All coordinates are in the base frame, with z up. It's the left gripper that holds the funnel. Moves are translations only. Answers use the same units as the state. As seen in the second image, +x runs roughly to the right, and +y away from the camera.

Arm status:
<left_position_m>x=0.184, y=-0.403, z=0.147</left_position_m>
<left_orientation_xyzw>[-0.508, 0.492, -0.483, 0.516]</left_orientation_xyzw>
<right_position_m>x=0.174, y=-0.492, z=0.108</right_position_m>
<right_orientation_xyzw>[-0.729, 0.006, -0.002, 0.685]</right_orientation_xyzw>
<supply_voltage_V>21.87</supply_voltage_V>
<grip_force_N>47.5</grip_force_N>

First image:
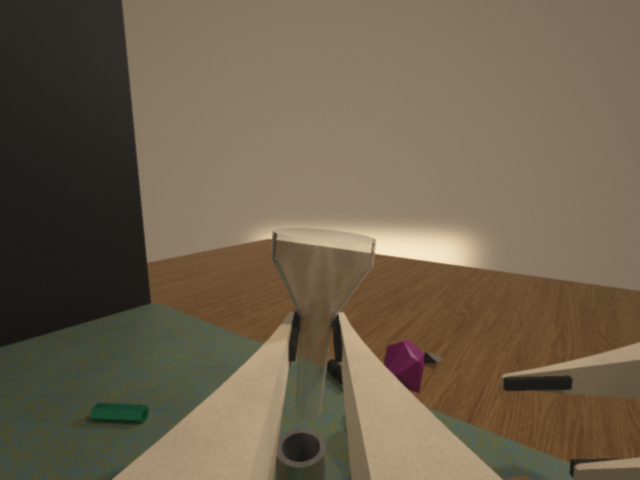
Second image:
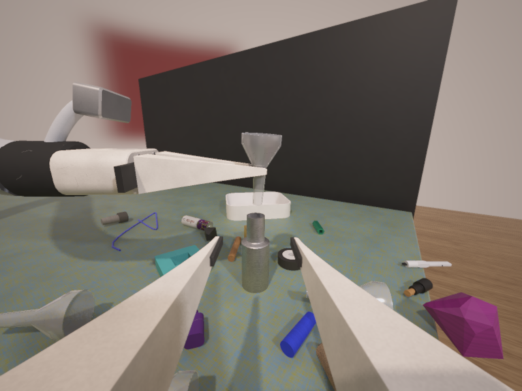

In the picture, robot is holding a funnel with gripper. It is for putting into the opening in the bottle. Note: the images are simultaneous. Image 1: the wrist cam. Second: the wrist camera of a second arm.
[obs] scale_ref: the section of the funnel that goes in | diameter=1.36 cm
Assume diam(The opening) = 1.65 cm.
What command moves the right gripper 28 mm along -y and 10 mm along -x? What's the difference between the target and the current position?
x=-0.010, y=-0.028, z=0.000
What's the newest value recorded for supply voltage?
21.87 V
